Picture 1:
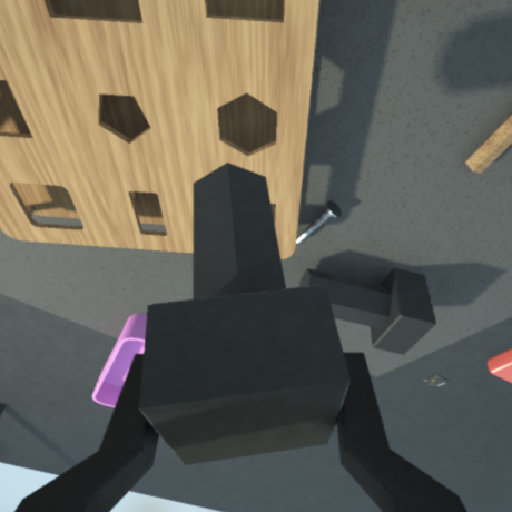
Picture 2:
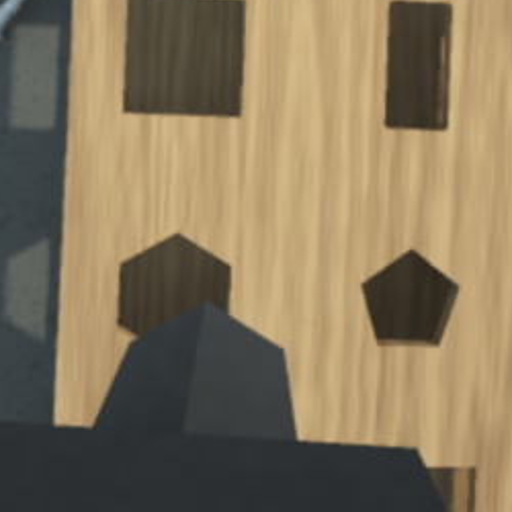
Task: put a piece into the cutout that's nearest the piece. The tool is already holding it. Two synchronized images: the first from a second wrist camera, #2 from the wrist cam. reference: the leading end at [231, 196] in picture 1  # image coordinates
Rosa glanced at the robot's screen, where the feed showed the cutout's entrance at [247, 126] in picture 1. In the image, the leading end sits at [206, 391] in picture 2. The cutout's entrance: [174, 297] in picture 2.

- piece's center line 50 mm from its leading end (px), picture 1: [243, 323]
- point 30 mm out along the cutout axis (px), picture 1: [237, 168]
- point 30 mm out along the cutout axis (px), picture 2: [192, 359]
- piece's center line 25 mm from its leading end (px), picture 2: [195, 480]
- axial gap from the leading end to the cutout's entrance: 44.4 mm
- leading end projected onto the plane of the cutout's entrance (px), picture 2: [175, 291]
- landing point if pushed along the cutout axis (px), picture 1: [247, 129]

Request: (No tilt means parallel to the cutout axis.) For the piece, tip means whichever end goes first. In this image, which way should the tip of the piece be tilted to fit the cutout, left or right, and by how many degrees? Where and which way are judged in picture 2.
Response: Left, 10 degrees

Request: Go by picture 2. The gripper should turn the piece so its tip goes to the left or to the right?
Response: So the tip goes to the left.

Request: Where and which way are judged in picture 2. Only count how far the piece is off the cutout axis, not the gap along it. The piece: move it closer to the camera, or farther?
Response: Farther

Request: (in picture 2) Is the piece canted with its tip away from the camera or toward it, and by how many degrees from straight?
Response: Tip away from the camera, 7°

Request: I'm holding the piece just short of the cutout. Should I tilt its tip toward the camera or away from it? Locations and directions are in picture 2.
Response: Toward the camera.

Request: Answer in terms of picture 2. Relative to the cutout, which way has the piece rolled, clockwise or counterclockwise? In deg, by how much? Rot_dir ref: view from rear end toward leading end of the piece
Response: counterclockwise, 3 degrees

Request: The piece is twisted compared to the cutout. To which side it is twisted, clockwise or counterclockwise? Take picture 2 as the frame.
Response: Counterclockwise
